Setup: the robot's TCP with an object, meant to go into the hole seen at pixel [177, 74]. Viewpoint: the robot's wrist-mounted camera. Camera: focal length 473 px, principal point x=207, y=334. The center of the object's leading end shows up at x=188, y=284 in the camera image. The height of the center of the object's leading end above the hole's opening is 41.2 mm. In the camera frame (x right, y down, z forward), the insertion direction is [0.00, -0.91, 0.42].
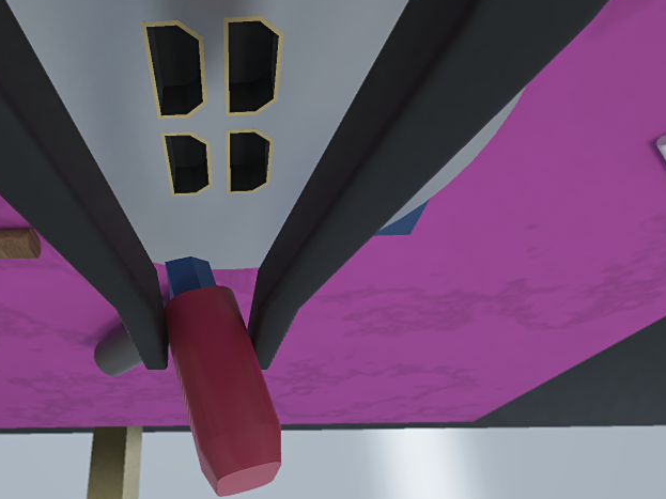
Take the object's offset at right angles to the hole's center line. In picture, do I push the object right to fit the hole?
No
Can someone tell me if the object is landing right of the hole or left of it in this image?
It's landing right of it.
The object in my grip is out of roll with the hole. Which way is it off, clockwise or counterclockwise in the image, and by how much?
Clockwise, by 3°.
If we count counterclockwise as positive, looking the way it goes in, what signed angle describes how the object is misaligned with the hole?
-3°
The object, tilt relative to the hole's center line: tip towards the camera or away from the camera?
Away
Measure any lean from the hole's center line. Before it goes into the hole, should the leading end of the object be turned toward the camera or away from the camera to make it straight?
toward
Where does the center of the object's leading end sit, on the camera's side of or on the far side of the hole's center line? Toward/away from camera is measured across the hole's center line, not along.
Far side
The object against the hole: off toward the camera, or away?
away
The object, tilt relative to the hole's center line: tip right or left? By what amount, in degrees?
15° left
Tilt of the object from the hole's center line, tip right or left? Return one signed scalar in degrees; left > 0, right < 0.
+15
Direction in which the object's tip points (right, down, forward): [-0.26, -0.84, 0.47]
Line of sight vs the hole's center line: 37°
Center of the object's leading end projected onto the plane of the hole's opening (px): x=191, y=156
